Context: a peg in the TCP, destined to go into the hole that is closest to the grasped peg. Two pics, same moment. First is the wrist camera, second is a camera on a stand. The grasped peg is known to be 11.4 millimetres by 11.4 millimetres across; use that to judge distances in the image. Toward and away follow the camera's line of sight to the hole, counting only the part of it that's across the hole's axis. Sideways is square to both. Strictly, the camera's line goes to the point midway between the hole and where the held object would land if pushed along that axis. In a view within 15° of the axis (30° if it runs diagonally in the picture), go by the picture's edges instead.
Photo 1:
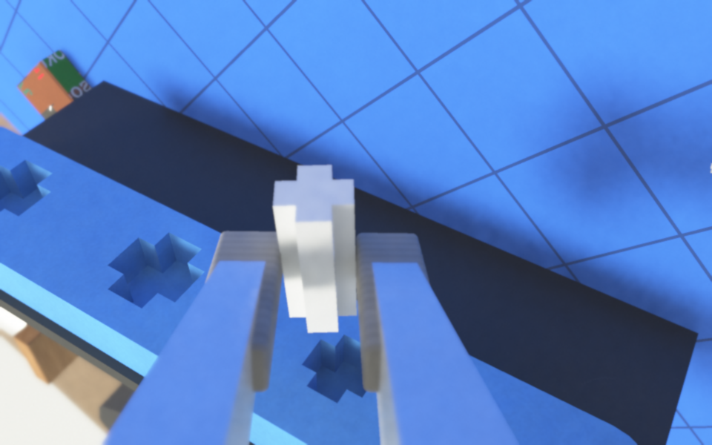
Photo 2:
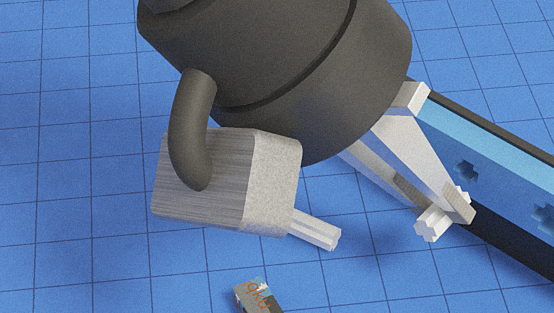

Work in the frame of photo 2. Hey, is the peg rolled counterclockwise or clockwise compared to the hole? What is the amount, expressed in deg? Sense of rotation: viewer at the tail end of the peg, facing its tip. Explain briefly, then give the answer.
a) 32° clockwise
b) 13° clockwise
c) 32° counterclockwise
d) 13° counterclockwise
Across its tip, its midline runs from [455, 185] to [463, 206]
Matched to the hole, that would run from [461, 187] to [457, 204]
So it's rolled about 32° counterclockwise
So: c
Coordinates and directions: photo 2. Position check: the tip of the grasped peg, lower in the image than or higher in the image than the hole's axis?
Lower
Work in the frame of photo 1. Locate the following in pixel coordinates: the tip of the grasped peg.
[323, 304]
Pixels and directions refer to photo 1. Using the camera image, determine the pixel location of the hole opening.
[340, 367]
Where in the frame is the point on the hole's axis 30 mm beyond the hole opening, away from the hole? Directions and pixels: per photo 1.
[341, 261]
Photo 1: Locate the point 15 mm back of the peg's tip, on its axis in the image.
[318, 248]
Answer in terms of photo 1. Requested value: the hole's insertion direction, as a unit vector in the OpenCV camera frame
[-0.02, 0.68, 0.73]
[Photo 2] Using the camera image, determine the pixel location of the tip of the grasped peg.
[459, 196]
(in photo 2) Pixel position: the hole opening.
[465, 171]
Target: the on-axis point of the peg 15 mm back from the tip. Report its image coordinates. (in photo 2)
[440, 215]
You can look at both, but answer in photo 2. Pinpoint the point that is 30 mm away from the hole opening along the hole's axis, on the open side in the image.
[428, 208]
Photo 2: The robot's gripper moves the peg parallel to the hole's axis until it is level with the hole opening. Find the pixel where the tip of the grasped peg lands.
[474, 180]
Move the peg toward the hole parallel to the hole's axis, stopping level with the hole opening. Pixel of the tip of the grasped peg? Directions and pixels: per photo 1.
[324, 344]
